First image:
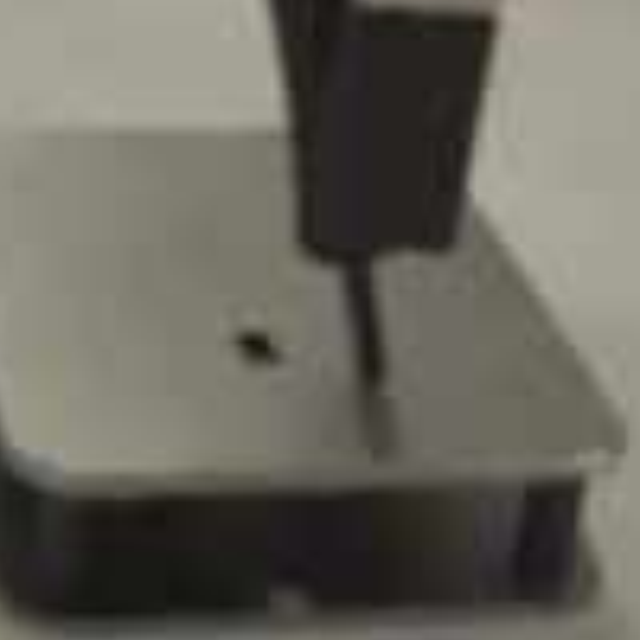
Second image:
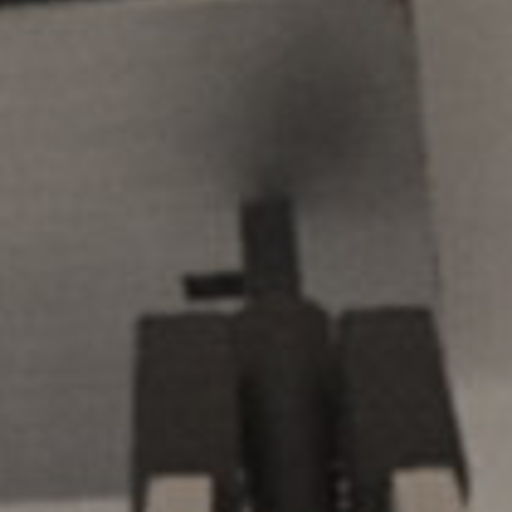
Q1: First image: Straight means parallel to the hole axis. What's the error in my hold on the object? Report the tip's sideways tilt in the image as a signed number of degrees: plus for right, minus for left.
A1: 13°
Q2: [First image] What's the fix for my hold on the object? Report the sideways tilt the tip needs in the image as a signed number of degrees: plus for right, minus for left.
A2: -13°
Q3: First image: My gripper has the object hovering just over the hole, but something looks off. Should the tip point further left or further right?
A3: Further left.
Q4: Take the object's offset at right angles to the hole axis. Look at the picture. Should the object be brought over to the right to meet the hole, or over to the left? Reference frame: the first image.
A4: left
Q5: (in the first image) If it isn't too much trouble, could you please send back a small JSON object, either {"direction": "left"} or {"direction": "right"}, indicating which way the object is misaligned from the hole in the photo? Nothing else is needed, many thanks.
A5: {"direction": "right"}
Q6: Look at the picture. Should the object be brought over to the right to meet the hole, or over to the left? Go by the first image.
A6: left
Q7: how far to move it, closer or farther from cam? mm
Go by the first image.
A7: farther, 2.8 mm
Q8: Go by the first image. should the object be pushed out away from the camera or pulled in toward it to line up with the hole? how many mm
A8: pushed out away from the camera, 2.8 mm
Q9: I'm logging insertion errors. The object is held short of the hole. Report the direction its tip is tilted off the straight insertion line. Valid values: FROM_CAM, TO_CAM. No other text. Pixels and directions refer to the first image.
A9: FROM_CAM
